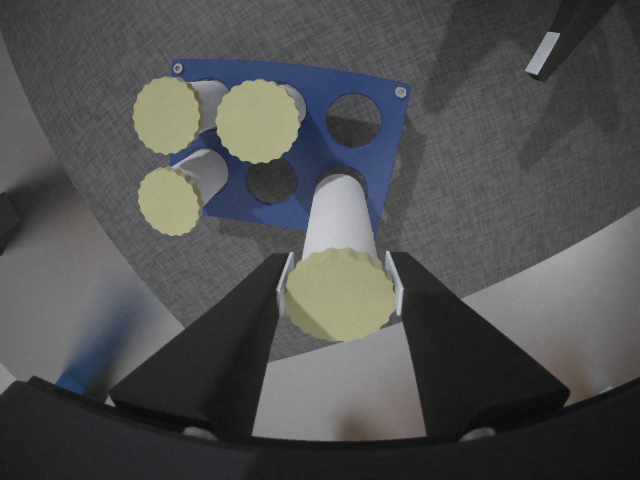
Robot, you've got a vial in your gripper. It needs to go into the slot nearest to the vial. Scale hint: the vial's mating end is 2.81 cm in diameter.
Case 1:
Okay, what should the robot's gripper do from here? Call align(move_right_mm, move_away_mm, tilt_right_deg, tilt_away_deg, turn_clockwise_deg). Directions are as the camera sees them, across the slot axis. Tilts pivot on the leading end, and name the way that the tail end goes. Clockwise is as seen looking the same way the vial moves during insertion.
align(1.1, 0.6, 0, 0, 0)
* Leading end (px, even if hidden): (339, 197)
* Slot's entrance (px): (341, 191)
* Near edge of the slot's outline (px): (340, 166)
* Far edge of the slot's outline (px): (341, 214)
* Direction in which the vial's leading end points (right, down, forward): [0.05, -0.49, 0.87]
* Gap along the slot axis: 11 mm
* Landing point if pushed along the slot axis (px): (339, 190)
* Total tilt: 0.2 degrees
